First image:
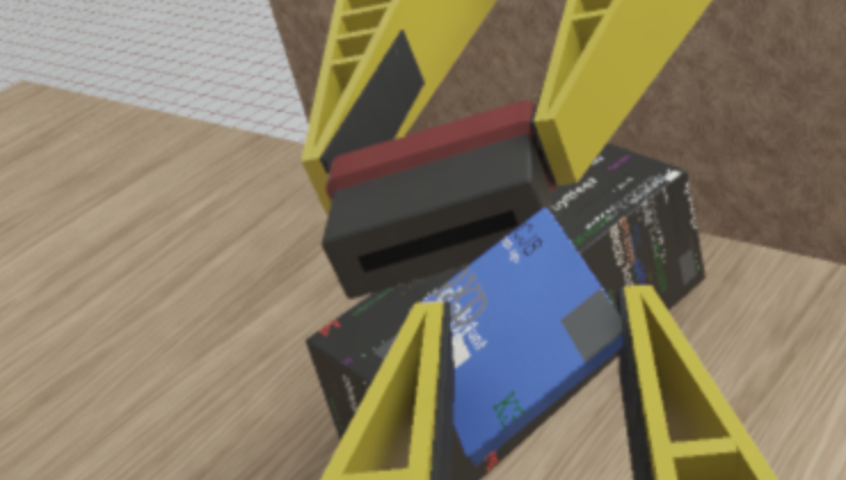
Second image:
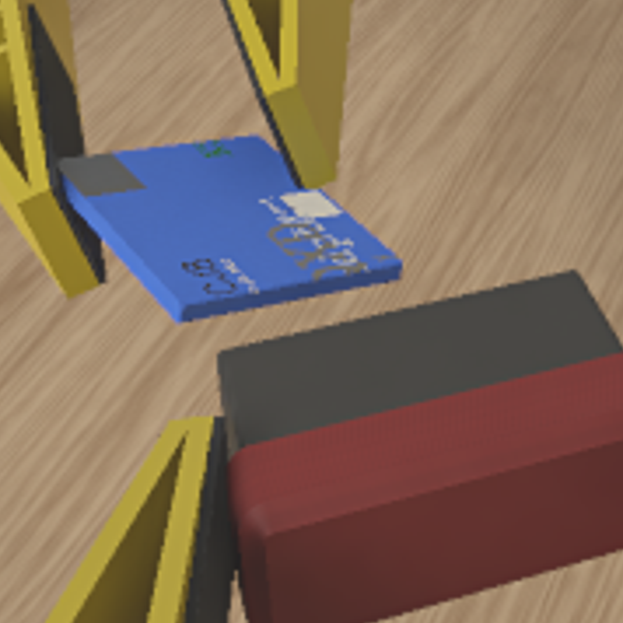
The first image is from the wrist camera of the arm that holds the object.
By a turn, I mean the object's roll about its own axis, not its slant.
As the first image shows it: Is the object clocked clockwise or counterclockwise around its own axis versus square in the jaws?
Counterclockwise

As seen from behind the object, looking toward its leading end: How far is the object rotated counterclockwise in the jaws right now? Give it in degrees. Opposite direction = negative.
30

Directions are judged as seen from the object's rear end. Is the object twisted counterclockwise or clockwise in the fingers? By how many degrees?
Counterclockwise, 30°

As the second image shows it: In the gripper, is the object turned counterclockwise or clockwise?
Clockwise
